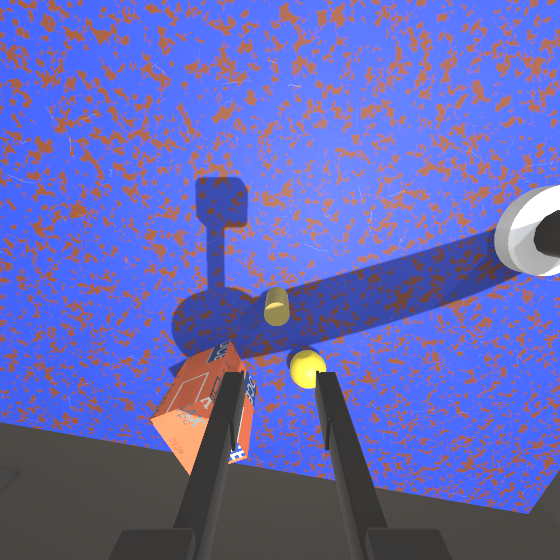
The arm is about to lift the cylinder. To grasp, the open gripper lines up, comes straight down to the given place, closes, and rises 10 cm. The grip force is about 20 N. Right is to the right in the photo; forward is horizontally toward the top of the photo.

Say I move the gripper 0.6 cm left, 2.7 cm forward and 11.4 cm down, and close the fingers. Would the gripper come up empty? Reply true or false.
true

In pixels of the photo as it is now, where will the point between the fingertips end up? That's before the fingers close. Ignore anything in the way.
(274, 284)

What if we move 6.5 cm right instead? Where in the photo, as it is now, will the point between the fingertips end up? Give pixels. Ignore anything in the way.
(389, 383)

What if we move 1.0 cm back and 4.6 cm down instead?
(279, 355)

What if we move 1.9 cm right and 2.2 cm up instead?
(317, 412)

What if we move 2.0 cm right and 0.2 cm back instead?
(314, 386)

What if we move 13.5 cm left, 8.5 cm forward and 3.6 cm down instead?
(67, 232)

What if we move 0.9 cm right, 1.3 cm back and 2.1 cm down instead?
(292, 378)

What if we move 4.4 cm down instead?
(280, 344)

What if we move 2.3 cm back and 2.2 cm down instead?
(279, 390)
